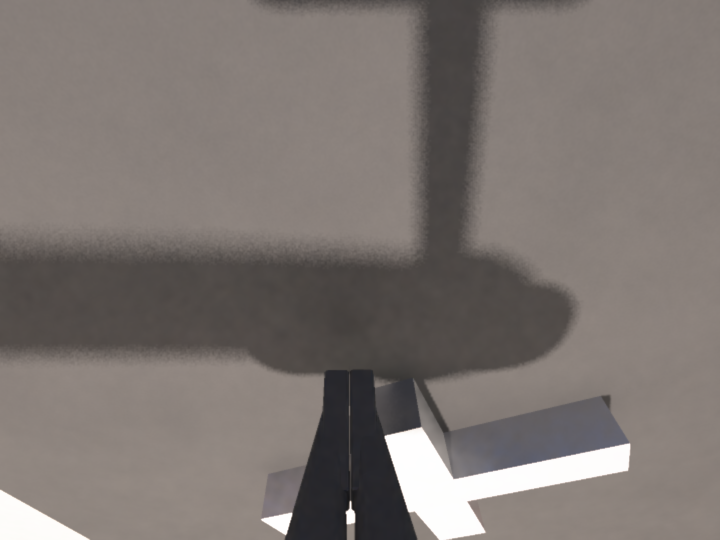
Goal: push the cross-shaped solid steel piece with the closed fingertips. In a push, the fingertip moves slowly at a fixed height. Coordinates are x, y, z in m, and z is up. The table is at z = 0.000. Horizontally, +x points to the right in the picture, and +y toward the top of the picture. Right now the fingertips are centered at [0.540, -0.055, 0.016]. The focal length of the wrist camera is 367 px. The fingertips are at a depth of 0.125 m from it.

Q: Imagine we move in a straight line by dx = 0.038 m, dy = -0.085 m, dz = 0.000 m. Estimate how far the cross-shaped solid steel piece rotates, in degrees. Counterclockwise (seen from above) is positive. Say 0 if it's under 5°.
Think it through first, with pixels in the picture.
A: The push goes from [349, 382] to [430, 486].
In the picture, it goes mostly down.
The center of mass is at [428, 472]. Projected to the push's height, it's at [430, 483].
The push's line passes through the center of mass.
Pushing down, through the center of mass, slides it with almost no turn.
Answer: 0

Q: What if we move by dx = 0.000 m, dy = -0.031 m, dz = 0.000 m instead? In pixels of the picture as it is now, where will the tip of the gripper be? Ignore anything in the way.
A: [350, 429]
